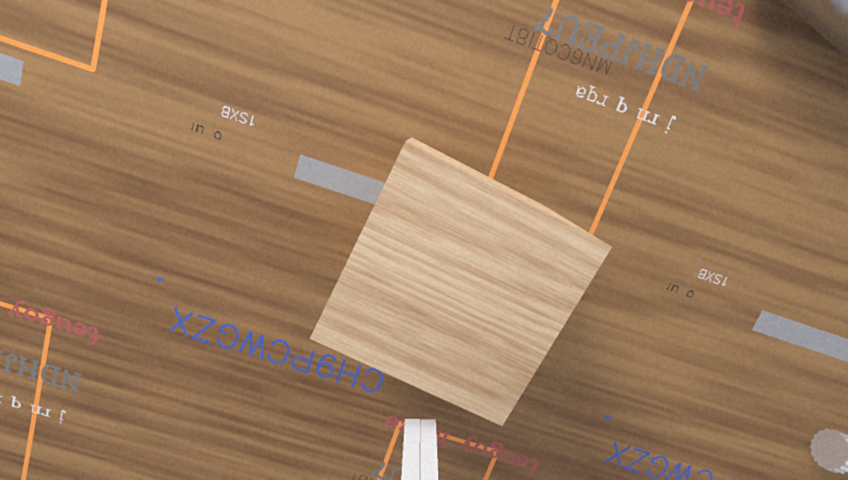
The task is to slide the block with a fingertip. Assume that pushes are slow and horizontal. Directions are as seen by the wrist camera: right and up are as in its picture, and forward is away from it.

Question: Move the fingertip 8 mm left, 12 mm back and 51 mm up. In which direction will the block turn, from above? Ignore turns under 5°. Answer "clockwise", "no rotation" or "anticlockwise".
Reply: clockwise

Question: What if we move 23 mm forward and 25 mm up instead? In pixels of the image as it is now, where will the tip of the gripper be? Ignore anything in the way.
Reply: (420, 337)

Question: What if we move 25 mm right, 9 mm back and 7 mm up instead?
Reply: (520, 439)
